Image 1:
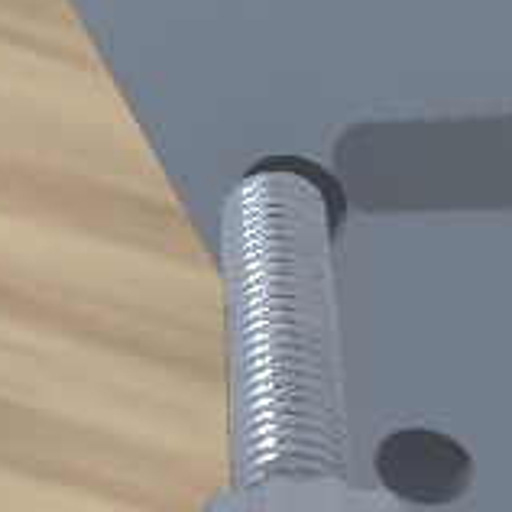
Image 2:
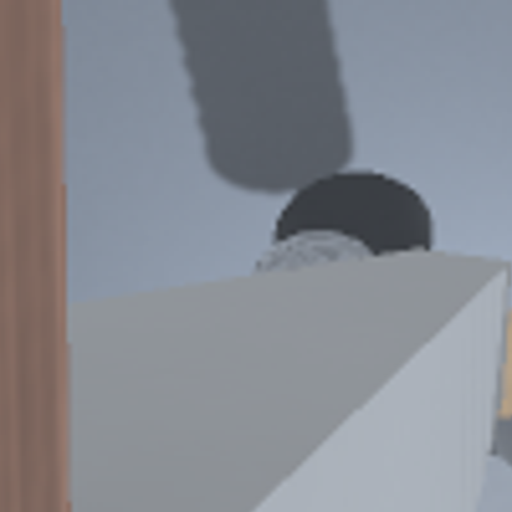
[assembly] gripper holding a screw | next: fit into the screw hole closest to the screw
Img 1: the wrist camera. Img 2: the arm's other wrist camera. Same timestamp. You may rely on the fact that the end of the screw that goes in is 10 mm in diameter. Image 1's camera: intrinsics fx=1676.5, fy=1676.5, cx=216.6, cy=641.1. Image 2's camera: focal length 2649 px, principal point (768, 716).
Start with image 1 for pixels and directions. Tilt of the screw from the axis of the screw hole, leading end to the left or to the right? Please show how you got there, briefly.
Leading end at (273, 213)
30 mm back along its center line: (287, 435)
If it were straight, that would be at (180, 424)
The difference has a component of 101.8 px to the right
At about 12.34 px/mm, that's 101.8 / 12.34 = 8.2 mm
Its tail end leans asin(8.2 / 30) = 16° that way, so its leading end points to the left
Answer: Left
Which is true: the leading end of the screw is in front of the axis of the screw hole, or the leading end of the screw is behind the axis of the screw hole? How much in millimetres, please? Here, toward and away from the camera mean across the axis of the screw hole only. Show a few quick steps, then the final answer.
Image 1: leading end at (273, 213), screw hole at (292, 205)
Image 2: leading end at (318, 297), screw hole at (354, 238)
Let g be the gap along the axis, d the offset away from image 1's camera, and s the offset to the right in image 1
s ≈ -1.3 mm
In image 1 it looks 1.4 mm out along the axis: 0.6 g + 0.8 d + 0.01 s = 1.4
In image 2 it looks -3.2 mm across the axis (right is positive): 0.84 d + 0.54 s = -3.2
Solving: g = 6.3 mm, d = -3.0 mm
Answer: In front, 3.0 mm
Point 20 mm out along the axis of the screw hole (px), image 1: (237, 333)
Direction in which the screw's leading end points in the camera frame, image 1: [-0.02, -0.76, 0.65]
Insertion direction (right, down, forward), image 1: [0.27, -0.73, 0.63]
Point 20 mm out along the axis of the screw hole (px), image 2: (397, 424)
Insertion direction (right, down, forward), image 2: [-0.24, -0.71, 0.66]
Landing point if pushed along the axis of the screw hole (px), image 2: (307, 242)
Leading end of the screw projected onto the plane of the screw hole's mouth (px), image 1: (290, 176)
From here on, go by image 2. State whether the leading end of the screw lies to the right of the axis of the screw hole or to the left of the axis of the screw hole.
Left
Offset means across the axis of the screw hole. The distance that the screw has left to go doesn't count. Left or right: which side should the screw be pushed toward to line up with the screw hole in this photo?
right
